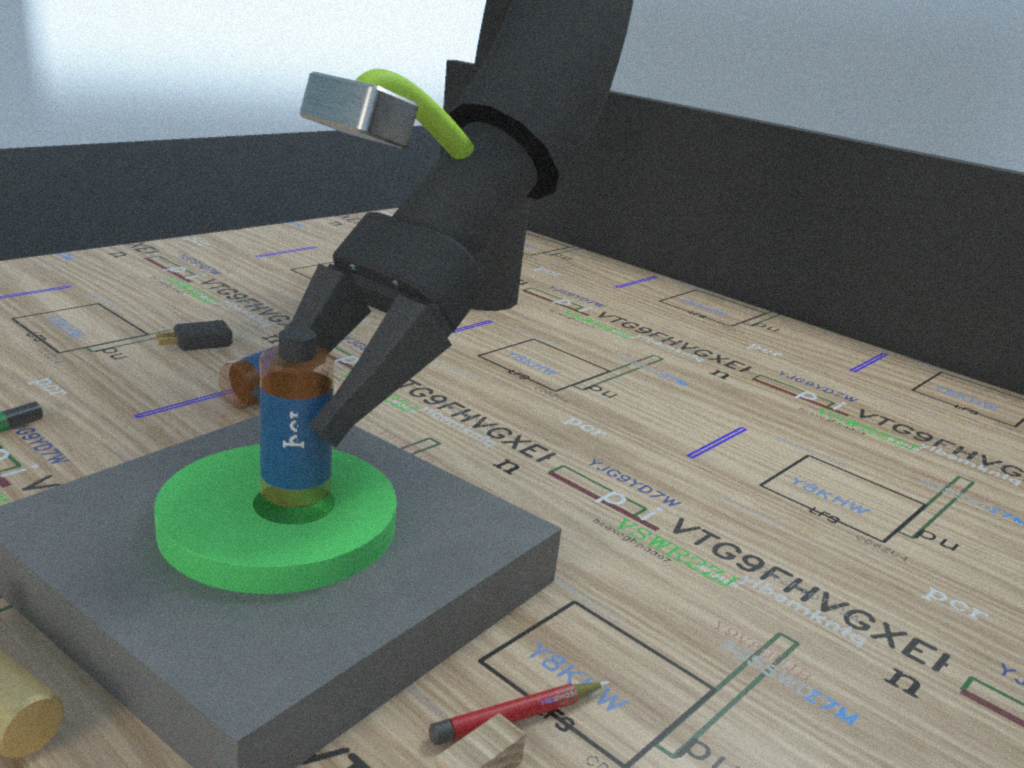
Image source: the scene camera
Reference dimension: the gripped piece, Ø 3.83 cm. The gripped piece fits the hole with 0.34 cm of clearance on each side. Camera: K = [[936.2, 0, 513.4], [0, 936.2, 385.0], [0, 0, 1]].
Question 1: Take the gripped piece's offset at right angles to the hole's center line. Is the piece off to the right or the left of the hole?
It's off to the right.
